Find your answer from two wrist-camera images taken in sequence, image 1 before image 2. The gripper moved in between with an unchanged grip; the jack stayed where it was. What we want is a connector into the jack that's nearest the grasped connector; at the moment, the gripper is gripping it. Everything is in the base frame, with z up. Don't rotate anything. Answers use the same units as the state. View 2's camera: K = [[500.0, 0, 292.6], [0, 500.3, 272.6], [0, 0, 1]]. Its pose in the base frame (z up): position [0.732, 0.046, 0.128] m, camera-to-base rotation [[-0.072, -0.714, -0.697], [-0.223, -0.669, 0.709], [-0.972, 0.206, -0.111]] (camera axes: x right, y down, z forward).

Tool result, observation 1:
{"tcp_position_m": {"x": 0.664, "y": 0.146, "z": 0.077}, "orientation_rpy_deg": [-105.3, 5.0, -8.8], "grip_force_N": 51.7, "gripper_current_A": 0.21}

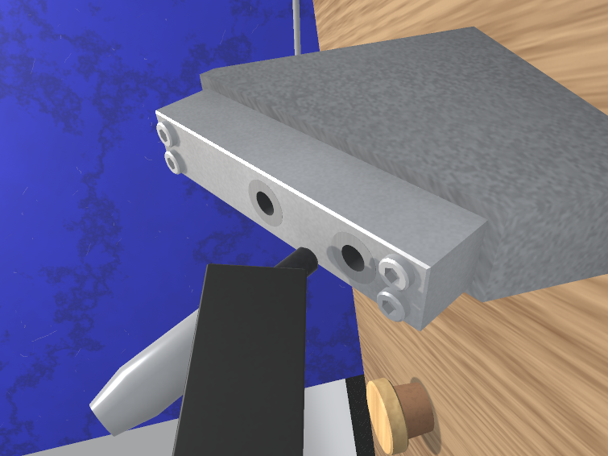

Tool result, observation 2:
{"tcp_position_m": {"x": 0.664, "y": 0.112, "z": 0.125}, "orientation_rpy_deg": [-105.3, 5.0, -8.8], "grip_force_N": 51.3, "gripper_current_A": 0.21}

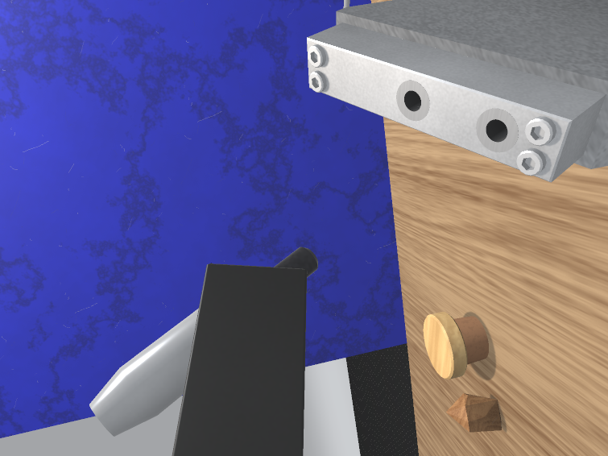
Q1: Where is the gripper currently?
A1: {"x": 0.664, "y": 0.112, "z": 0.125}

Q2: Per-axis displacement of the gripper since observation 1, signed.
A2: {"x": 0.000, "y": -0.034, "z": 0.048}

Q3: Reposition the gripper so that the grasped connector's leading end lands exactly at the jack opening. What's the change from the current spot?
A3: {"x": 0.002, "y": 0.029, "z": -0.054}
